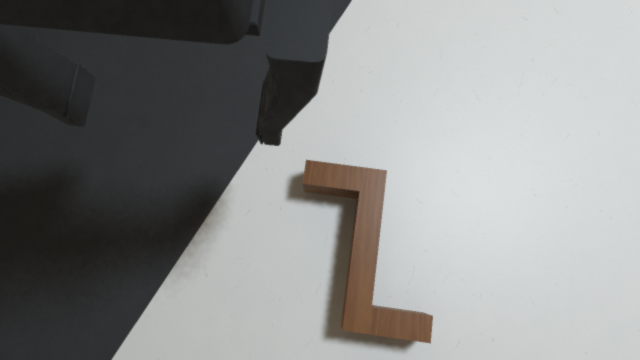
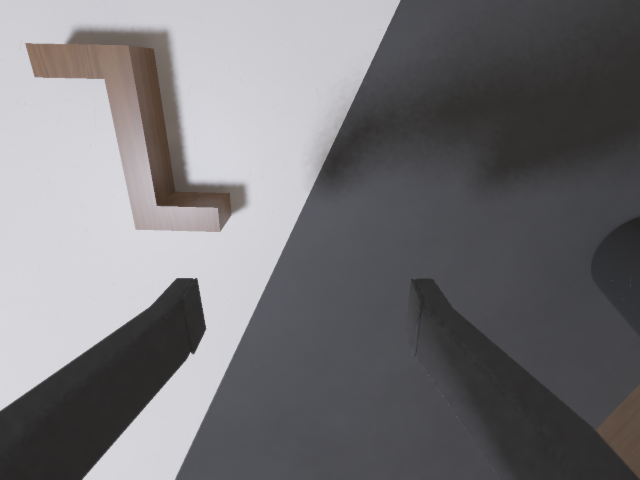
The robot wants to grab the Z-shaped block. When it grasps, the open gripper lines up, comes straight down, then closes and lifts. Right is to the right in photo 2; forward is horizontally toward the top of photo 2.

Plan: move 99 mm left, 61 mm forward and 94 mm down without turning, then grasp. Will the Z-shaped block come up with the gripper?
Yes
